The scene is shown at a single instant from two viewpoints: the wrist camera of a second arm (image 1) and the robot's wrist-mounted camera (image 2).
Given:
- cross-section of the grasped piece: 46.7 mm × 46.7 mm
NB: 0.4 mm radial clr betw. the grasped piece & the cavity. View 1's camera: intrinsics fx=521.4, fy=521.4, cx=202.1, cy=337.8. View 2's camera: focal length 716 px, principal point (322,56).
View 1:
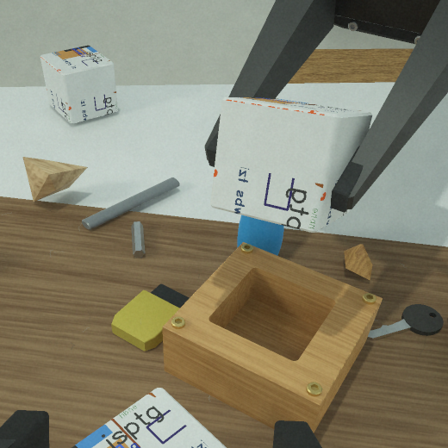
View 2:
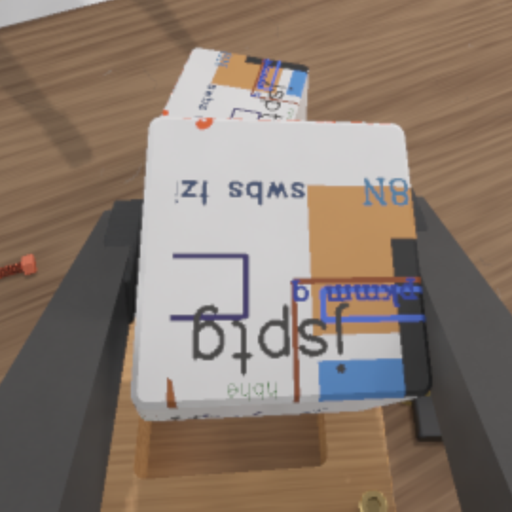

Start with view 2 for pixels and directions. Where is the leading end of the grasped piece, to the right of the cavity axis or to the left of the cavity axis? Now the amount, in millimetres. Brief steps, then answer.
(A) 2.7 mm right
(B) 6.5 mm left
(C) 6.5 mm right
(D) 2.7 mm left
Leading end at (256,295), cavity at (232,376)
Gap along the axis ≈ 51.7 mm
Pushed straight in, it lands at (258,399)
Its miss has a component of 24.5 px to the right
Scale that way ≈ 3.79 px/mm
Offset = 24.5 / 3.79 = 6.5 mm
Answer: C

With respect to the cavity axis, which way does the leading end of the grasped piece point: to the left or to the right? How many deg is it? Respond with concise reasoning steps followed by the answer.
Leading end at (256,295)
30 mm back along its center line: (275,263)
If it were straight, that would be at (255,210)
The difference has a component of 16.8 px to the right
At about 5.46 px/mm, that's 16.8 / 5.46 = 3.1 mm
Its back end leans asin(3.1 / 30) = 6° that way, so its leading end points to the left
Answer: left, 6 deg

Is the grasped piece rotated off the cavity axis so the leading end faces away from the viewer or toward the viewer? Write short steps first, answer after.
Leading end at (256,295)
30 mm back along its center line: (275,263)
If it were straight, that would be at (255,210)
The difference has a component of 47.2 px toward the viewer
At about 4.62 px/mm, that's 47.2 / 4.62 = 10.2 mm
Its back end leans asin(10.2 / 30) = 20° that way, so its leading end points away from the viewer
Answer: away

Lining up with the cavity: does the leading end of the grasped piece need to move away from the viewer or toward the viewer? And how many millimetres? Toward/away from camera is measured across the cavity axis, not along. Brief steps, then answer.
View 2: leading end at (256,295), cavity at (232,376)
View 1: leading end at (281,210), cavity at (273,310)
Let g be the gap along the axis, d the offset away from view 2's camera, and s the offset to the right in view 2
s ≈ 6.5 mm
In view 2 it looks 15.3 mm out along the axis: 0.42 g + 0.91 d - 0.03 s = 15.3
In view 1 it looks 42.7 mm out along the axis: 0.71 g - 0.67 d + 0.21 s = 42.7
Solving: g = 51.7 mm, d = -6.9 mm
Answer: away, 6.9 mm

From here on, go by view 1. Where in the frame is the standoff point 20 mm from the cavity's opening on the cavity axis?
(278,279)

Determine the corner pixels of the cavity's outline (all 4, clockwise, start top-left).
(254,266), (337,301), (296,362), (206,320)

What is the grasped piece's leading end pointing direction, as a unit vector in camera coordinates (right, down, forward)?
[-0.11, 0.88, 0.47]

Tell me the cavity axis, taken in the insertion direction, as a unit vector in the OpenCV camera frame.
[-0.03, 0.66, 0.75]

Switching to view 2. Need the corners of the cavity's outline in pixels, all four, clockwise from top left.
(151,299), (314,291), (328,466), (132,480)

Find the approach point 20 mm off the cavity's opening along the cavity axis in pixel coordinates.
(230,339)

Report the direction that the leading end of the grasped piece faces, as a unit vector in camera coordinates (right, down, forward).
[-0.19, 0.48, 0.86]

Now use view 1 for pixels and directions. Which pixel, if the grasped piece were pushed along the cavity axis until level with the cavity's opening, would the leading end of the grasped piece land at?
(267,297)

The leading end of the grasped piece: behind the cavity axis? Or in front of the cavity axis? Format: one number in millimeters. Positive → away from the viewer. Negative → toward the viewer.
8.4

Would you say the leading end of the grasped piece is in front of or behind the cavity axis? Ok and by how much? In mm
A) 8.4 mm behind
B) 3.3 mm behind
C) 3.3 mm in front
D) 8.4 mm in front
A
